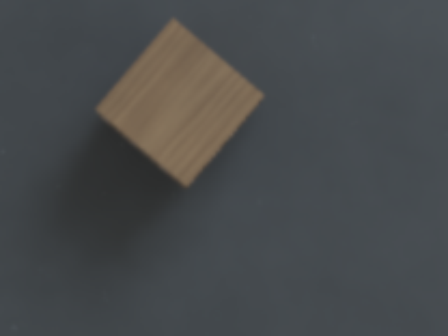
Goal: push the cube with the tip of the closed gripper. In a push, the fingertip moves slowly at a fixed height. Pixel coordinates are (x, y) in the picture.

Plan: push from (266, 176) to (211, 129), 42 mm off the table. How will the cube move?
It slides along with almost no turn.
